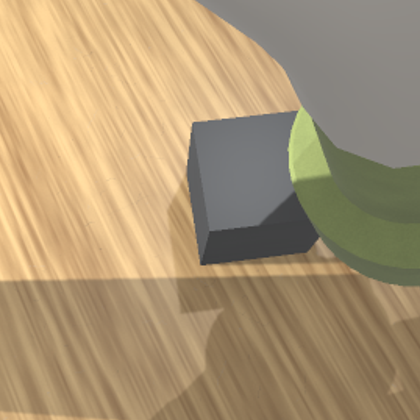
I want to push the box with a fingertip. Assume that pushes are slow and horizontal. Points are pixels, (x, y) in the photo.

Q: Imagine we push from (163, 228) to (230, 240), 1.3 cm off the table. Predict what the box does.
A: It slides, and turns counterclockwise by about 15° (seen from above).
